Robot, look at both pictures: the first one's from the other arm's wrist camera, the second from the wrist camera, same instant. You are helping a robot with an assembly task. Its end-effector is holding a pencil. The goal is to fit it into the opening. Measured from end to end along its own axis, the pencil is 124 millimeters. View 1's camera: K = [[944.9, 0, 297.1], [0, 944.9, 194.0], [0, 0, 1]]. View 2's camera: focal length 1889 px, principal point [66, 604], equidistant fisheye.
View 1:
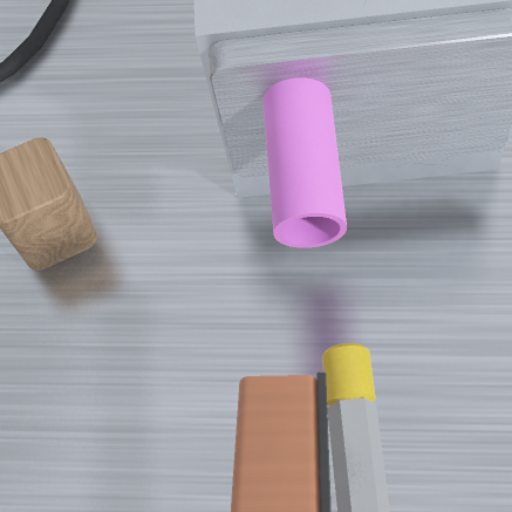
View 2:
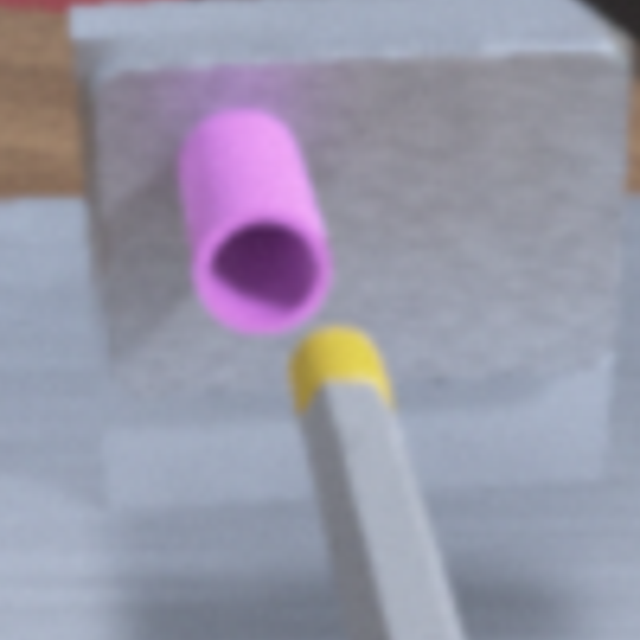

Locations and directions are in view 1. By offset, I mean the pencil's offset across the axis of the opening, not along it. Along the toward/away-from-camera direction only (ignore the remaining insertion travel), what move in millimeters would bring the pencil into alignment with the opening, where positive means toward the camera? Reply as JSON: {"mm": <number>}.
{"mm": -1.9}

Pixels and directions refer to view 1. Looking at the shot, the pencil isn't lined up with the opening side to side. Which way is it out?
Right

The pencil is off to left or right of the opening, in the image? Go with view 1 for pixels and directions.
Right
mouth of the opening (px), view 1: [310, 231]
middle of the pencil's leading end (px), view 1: [345, 350]
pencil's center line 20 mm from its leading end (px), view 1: [355, 441]
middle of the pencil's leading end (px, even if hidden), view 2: [332, 365]
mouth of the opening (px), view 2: [263, 272]
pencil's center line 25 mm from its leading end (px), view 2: [362, 476]
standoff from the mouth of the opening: 31.0 mm
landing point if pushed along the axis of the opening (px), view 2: [302, 256]
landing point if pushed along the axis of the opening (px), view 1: [330, 225]
